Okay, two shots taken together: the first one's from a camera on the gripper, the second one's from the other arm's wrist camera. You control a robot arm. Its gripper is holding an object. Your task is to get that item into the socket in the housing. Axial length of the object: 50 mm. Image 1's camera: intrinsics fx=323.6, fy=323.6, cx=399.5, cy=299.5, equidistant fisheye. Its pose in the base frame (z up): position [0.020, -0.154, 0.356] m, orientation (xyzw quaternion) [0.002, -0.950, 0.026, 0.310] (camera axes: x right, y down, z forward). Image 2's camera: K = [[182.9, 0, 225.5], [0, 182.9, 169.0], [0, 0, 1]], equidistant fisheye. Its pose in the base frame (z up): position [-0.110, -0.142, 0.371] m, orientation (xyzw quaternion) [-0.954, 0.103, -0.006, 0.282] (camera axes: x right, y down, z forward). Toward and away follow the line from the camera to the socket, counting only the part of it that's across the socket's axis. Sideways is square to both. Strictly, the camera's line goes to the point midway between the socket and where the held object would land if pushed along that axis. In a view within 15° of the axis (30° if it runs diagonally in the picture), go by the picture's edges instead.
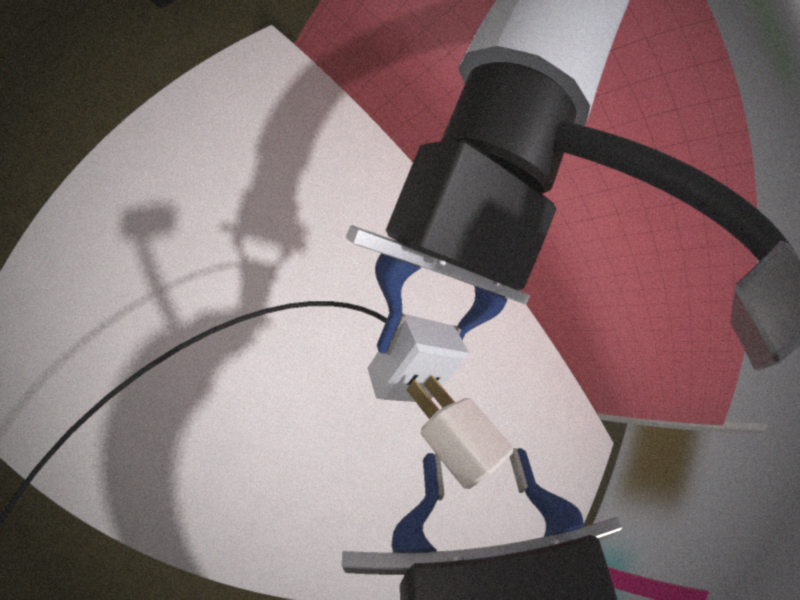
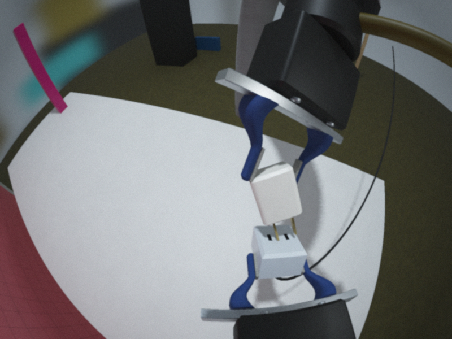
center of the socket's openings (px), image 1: (423,381)
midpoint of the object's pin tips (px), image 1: (419,381)
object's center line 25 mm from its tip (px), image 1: (454,425)
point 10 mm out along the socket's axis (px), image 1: (431,398)
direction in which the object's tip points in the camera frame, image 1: [-0.57, -0.65, 0.51]
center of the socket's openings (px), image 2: (278,237)
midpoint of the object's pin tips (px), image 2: (286,235)
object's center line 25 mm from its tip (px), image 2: (278,206)
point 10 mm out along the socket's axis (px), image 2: (280,225)
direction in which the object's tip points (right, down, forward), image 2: [0.34, 0.91, 0.25]
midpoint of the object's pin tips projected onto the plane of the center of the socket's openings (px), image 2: (285,238)
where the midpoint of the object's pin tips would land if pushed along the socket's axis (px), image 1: (417,377)
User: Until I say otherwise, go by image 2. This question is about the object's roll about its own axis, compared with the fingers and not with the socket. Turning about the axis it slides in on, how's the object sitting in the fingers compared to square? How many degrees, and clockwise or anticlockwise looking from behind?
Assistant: 33 degrees clockwise
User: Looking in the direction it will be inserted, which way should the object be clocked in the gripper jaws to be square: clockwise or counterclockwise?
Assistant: Counterclockwise
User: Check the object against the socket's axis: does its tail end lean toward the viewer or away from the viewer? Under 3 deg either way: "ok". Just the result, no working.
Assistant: toward
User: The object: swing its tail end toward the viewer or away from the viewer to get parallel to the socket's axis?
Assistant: away
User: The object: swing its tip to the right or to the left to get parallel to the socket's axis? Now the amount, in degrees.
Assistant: left, 20 deg
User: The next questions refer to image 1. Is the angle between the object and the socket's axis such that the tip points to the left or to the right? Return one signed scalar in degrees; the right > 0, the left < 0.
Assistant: -15
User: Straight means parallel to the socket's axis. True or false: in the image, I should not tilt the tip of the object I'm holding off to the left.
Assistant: True
